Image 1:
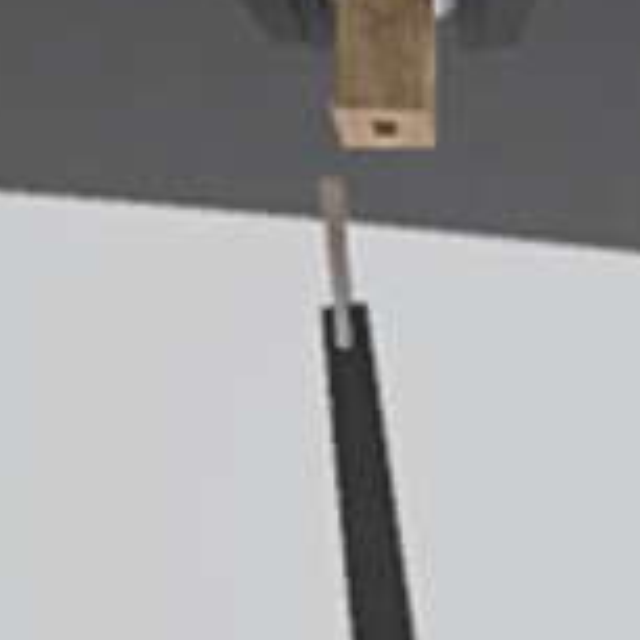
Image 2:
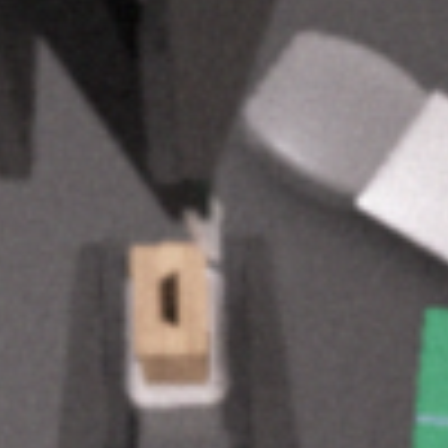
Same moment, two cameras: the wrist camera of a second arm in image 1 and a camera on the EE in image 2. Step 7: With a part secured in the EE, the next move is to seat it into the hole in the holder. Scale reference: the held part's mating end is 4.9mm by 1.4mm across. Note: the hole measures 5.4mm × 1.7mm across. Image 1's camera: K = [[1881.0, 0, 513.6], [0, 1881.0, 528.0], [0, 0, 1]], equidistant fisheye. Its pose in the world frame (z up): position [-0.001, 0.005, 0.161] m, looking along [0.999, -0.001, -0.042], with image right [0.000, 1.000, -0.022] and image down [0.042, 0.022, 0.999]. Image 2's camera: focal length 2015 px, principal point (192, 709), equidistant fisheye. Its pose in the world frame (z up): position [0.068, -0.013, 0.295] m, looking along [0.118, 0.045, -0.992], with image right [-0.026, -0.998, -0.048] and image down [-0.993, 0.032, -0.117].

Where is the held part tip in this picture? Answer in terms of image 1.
(330, 184)
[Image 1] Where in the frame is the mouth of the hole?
(384, 129)
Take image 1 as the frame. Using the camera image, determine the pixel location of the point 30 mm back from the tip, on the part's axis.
(380, 608)
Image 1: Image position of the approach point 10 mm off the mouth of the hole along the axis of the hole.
(379, 272)
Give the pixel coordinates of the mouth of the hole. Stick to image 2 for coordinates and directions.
(169, 298)
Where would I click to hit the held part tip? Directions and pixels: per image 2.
(212, 236)
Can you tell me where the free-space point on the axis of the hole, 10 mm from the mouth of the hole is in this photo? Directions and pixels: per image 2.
(162, 260)
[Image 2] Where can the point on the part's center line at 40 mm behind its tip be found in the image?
(104, 35)
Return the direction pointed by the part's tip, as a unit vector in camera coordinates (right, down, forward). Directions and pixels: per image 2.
[0.19, 0.12, 0.97]
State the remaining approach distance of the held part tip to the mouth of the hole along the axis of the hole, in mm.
3 mm
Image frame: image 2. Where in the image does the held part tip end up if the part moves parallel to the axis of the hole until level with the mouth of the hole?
(213, 247)
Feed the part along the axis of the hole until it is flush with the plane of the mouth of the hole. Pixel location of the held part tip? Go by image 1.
(332, 144)
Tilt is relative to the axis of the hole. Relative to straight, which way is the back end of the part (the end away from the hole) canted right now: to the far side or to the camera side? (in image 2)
Far side
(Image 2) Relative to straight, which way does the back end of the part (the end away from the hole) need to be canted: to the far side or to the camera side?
Camera side
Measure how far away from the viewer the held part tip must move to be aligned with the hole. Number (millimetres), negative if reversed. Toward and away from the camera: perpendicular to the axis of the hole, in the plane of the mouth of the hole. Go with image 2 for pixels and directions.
-4
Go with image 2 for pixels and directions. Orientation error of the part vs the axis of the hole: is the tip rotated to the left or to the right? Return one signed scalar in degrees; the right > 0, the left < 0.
8
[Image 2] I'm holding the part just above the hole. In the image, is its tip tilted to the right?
Yes
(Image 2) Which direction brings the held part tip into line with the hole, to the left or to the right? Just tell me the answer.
Left
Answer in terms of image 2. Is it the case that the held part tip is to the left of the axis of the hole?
No
